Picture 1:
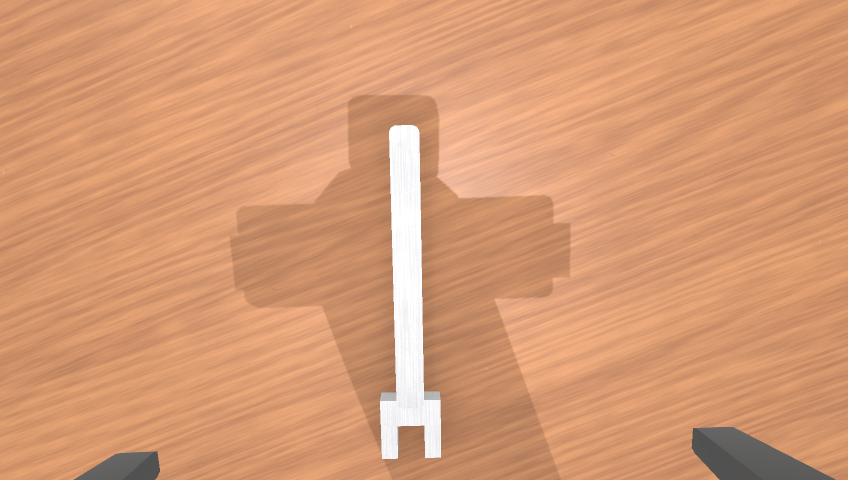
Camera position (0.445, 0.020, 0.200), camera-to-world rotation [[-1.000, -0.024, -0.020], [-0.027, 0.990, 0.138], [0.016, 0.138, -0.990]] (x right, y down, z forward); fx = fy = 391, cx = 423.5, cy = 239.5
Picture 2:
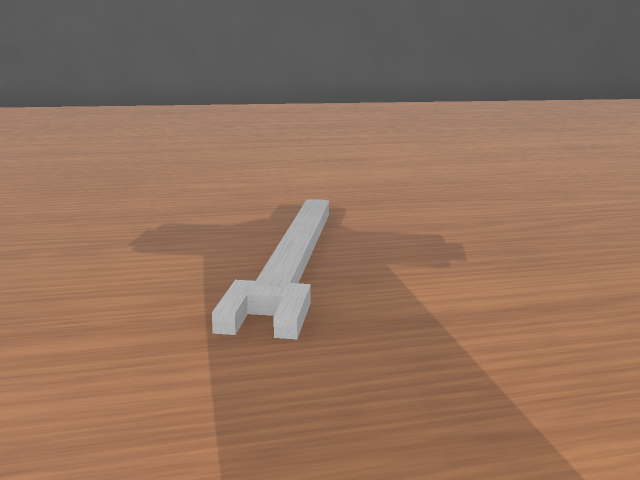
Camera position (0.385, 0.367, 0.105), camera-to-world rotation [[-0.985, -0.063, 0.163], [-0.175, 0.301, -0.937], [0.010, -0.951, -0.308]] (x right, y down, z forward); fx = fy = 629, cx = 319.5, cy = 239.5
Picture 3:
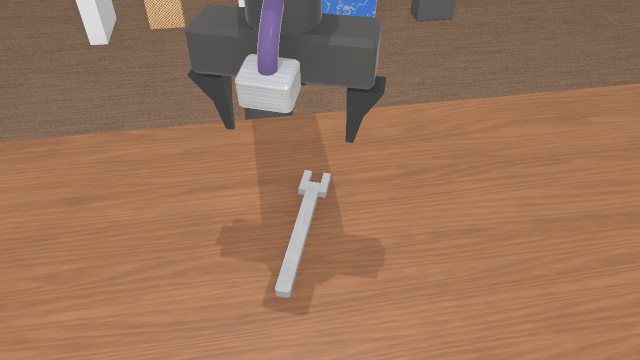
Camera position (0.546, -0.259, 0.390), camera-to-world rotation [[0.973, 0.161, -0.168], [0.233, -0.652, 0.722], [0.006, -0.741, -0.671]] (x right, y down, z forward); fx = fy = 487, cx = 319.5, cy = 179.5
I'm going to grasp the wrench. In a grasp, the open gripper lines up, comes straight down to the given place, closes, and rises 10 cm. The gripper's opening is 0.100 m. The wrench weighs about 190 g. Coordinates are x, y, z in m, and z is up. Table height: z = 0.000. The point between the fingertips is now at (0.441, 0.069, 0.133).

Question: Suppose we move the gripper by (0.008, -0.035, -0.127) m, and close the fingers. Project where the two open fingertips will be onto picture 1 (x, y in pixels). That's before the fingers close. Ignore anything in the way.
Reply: (306, 217) and (508, 210)

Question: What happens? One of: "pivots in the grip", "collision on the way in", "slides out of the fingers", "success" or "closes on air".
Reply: success
